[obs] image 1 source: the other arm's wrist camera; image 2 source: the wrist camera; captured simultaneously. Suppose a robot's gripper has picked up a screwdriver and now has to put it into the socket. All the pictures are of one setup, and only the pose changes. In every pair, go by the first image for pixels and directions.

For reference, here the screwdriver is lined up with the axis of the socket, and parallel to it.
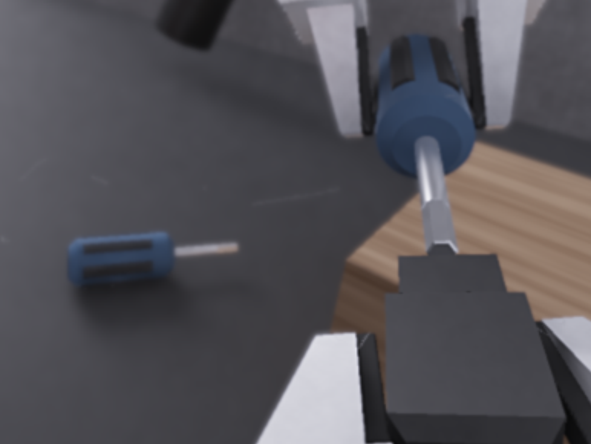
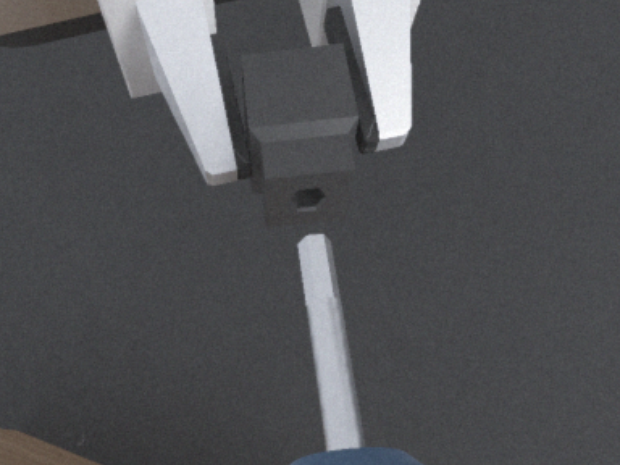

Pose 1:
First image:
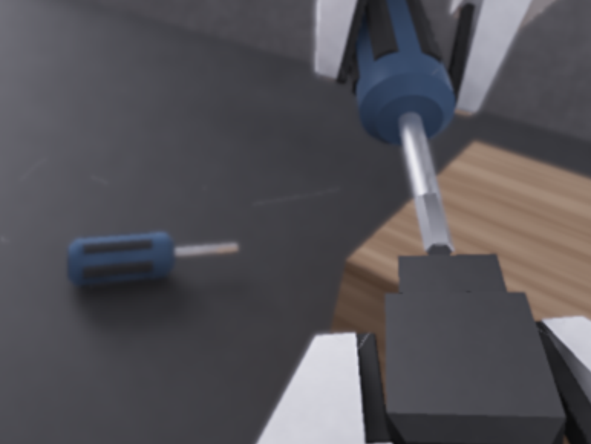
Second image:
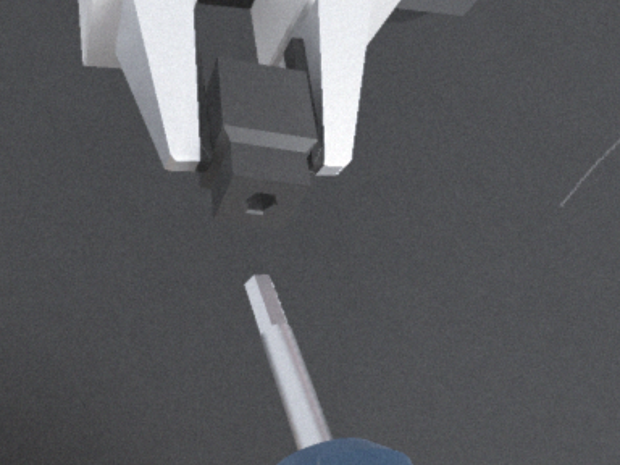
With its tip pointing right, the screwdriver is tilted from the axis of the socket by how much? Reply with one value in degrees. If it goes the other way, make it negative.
4
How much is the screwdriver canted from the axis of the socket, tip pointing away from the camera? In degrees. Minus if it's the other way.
15
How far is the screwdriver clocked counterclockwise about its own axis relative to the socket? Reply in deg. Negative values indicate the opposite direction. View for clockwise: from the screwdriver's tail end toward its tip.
5
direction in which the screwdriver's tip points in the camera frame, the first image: [0.01, 0.63, -0.77]
